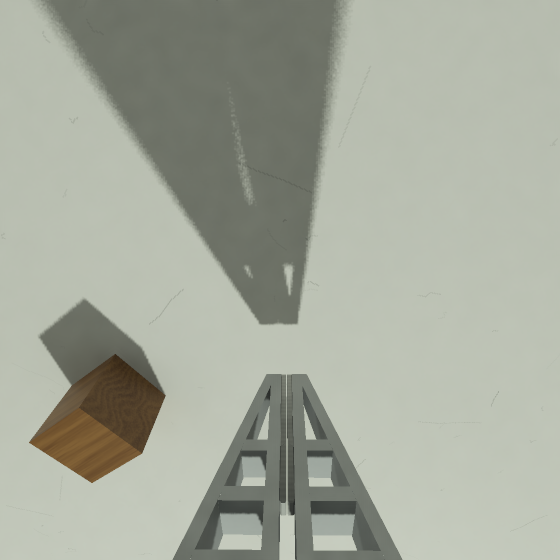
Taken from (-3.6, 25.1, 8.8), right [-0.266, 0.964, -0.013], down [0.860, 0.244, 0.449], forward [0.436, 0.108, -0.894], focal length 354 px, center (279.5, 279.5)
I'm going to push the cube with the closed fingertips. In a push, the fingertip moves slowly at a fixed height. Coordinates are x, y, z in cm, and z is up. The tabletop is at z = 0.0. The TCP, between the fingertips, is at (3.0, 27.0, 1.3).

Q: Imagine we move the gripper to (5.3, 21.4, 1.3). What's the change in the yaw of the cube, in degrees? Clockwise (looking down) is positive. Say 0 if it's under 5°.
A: -46

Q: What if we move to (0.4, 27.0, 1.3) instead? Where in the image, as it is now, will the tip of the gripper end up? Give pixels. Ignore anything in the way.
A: (315, 301)

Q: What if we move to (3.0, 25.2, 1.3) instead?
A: (222, 365)

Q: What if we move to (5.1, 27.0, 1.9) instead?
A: (266, 449)

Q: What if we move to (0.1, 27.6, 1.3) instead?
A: (342, 297)
